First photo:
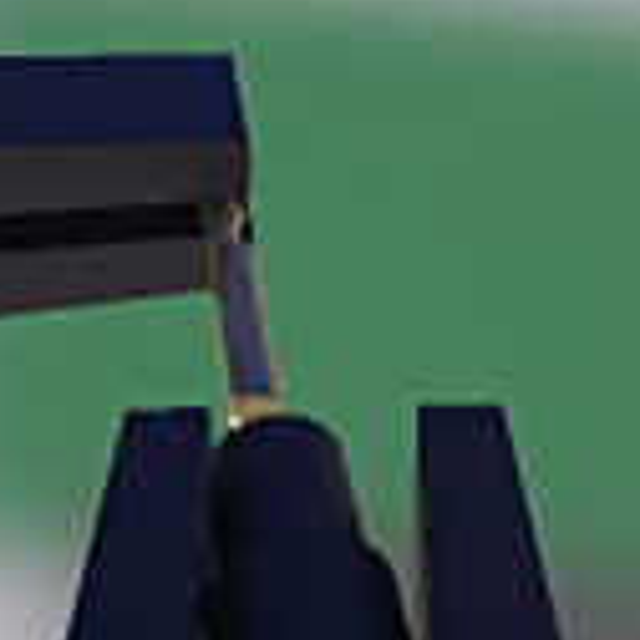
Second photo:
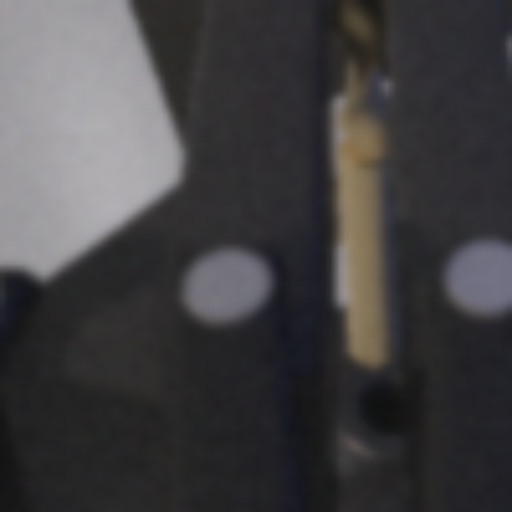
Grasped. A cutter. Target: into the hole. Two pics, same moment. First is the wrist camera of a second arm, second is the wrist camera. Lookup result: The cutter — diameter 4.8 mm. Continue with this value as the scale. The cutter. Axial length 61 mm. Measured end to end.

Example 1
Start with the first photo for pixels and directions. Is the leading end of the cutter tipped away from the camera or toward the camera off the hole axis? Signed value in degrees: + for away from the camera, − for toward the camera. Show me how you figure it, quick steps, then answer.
Leading end at (257, 413)
30 mm back along its center line: (228, 245)
If it were straight, that would be at (226, 247)
The difference has a component of 1.1 px toward the camera
At about 8.23 px/mm, that's 1.1 / 8.23 = 0.1 mm
Its tail end leans asin(0.1 / 30) = 0° that way
=> 0

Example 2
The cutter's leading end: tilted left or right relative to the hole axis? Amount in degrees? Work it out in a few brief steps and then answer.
Leading end at (257, 413)
30 mm back along its center line: (228, 245)
If it were straight, that would be at (226, 247)
The difference has a component of 2.6 px right
At about 9.54 px/mm, that's 2.6 / 9.54 = 0.3 mm
Its tail end leans asin(0.3 / 30) = 1° that way, so its leading end points left
=> Left, 1°
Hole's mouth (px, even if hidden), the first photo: (275, 467)
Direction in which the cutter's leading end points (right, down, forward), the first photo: [0.13, 0.55, -0.83]
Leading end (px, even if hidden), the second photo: (375, 347)
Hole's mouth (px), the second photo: (391, 403)
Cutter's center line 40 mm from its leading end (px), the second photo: (360, 37)
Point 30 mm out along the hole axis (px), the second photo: (380, 197)
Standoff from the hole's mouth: 9.7 mm
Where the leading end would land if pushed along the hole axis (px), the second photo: (378, 409)
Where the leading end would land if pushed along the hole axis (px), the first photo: (269, 479)
